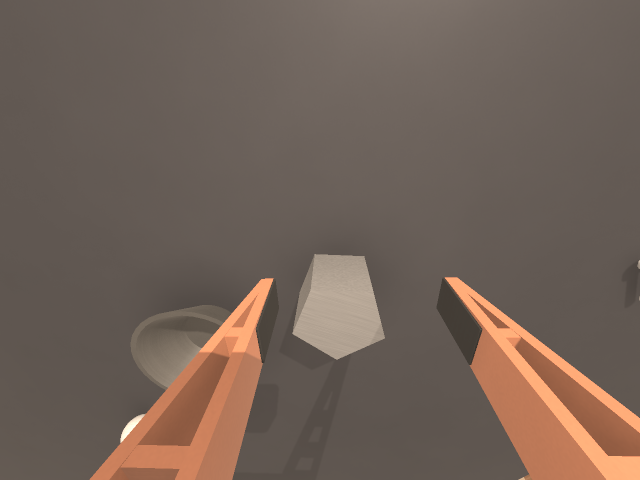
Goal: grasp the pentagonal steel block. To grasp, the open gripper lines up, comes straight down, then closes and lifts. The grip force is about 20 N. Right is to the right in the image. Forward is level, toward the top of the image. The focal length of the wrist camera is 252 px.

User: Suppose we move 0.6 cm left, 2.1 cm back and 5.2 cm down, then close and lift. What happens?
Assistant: It's held firmly, and lifts cleanly.

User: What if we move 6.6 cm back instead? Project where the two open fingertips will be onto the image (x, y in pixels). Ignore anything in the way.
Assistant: (286, 397) and (412, 399)

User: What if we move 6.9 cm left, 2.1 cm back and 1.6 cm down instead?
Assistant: (148, 305) and (274, 305)
